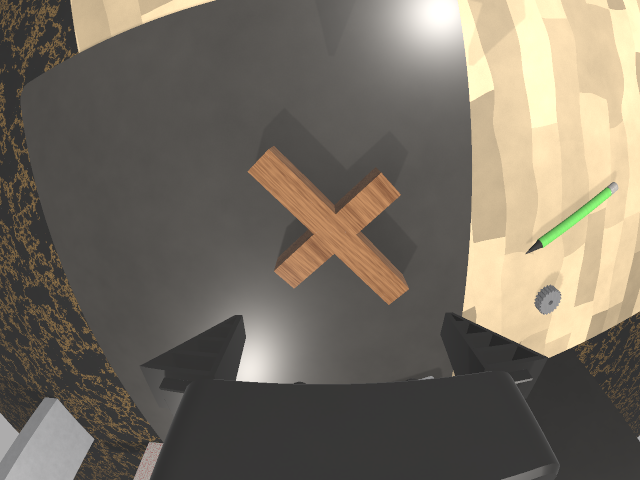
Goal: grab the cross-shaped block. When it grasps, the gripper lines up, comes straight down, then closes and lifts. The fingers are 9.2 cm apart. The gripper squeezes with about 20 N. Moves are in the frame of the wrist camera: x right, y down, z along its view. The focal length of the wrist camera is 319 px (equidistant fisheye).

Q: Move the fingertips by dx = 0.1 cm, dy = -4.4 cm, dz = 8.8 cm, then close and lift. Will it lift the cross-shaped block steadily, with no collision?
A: Yes

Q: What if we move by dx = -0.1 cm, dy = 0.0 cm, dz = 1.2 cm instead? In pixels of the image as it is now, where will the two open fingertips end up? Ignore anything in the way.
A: (246, 320) and (431, 318)

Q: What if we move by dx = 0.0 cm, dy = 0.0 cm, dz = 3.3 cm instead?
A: (257, 310) and (421, 309)

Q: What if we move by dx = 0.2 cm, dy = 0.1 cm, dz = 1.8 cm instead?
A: (255, 320) and (433, 317)

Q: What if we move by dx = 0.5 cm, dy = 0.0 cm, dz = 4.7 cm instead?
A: (271, 305) and (422, 304)

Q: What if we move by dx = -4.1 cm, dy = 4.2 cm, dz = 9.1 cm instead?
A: (221, 345) and (341, 348)

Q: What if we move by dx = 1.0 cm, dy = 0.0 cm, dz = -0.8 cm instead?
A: (262, 331) and (468, 326)

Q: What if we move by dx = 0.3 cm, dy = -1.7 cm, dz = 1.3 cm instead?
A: (256, 286) and (440, 284)

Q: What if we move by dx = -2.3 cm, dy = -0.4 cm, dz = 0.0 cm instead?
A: (197, 315) and (396, 318)
